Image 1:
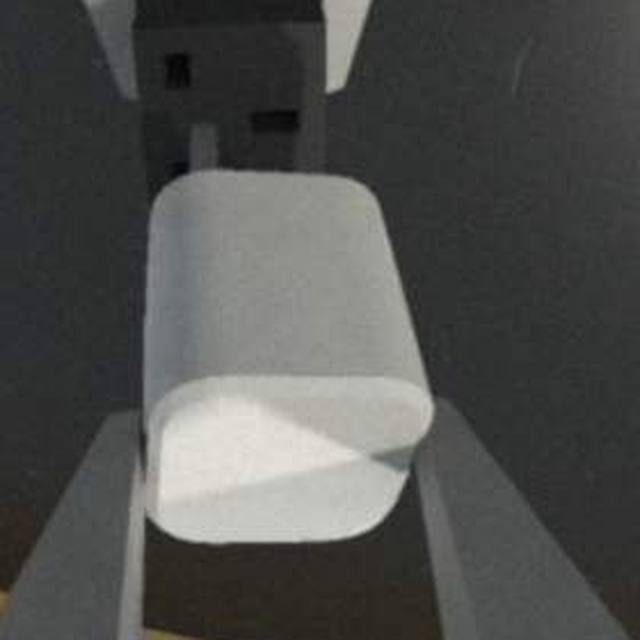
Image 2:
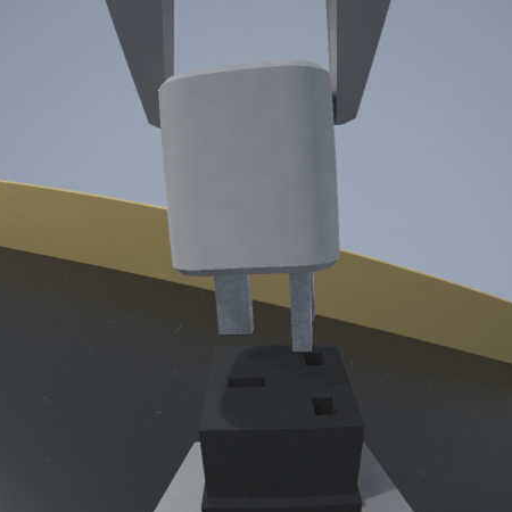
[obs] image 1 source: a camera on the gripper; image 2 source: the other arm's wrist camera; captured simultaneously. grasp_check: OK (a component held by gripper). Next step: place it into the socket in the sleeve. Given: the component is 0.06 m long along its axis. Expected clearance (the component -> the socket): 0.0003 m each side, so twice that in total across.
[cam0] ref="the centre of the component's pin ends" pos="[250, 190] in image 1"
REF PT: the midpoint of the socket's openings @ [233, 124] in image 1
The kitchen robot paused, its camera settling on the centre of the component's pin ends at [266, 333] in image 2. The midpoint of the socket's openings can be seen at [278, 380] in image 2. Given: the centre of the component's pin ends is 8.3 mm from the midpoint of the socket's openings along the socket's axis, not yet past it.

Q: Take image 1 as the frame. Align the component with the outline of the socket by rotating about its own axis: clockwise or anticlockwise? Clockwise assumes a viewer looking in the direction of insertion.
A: Anticlockwise
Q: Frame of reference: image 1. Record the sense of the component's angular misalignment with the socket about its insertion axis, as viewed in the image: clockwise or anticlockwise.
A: clockwise
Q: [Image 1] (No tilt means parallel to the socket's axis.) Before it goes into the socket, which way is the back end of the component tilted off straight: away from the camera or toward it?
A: The back end is tilted 6° away from the camera.
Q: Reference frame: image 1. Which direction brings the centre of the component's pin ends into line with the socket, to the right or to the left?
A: Left
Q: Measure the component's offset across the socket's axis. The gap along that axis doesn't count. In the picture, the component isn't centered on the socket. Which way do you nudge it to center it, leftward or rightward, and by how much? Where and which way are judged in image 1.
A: Leftward, 2.5 mm
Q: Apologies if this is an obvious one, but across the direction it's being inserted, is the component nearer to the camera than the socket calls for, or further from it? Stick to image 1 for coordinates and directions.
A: further
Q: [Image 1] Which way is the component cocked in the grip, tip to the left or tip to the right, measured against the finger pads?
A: Left
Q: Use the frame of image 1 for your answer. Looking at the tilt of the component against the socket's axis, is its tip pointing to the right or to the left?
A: Left
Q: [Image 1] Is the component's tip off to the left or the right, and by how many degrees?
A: The left, 2°
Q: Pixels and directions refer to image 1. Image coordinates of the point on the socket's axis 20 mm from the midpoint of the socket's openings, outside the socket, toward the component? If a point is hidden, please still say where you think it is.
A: [235, 184]
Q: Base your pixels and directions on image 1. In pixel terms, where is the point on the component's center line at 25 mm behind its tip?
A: [261, 290]
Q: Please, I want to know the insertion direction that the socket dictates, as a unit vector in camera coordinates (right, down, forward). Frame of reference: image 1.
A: [-0.05, -0.57, 0.82]
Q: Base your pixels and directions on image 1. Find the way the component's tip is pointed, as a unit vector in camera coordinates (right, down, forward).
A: [-0.09, -0.64, 0.76]
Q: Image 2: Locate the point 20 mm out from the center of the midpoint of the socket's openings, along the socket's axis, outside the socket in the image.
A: [278, 300]
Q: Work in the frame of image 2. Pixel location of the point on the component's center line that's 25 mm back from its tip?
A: [260, 231]
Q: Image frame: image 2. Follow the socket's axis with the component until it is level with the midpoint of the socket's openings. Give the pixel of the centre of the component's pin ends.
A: [267, 363]
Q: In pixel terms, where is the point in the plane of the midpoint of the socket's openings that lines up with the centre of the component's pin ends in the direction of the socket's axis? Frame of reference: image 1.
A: [248, 165]
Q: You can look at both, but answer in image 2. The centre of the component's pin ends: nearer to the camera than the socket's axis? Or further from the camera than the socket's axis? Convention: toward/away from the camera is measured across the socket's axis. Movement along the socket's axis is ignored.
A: Further
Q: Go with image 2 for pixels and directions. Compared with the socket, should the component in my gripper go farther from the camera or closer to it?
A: It should go closer to the camera.
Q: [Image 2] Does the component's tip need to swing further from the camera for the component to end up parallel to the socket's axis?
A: Yes
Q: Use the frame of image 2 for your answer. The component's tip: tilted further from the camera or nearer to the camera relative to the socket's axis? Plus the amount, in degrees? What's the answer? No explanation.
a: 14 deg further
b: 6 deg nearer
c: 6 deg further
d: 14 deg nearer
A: b
